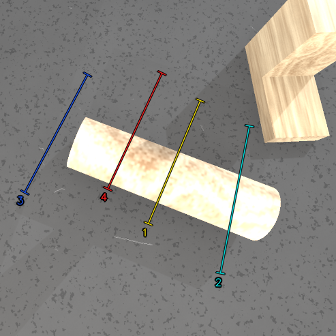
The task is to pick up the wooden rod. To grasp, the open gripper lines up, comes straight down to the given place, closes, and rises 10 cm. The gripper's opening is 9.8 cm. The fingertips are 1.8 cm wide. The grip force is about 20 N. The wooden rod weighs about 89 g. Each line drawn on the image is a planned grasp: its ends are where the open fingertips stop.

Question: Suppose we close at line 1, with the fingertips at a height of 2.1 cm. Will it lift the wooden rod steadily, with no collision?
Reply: Yes.
